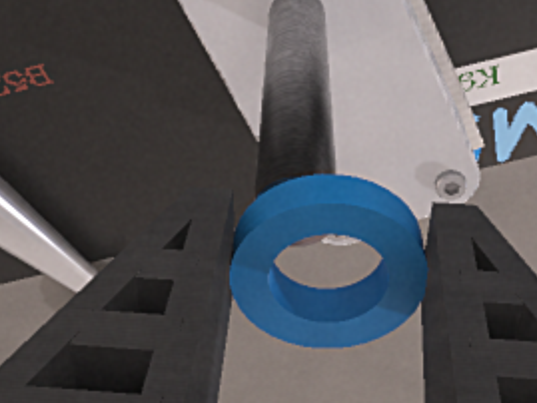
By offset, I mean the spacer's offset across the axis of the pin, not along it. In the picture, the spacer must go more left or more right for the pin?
More left
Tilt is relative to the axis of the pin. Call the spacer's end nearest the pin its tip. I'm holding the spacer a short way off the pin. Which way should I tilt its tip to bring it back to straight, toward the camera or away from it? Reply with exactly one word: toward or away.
away
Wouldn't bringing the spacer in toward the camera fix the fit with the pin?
Yes
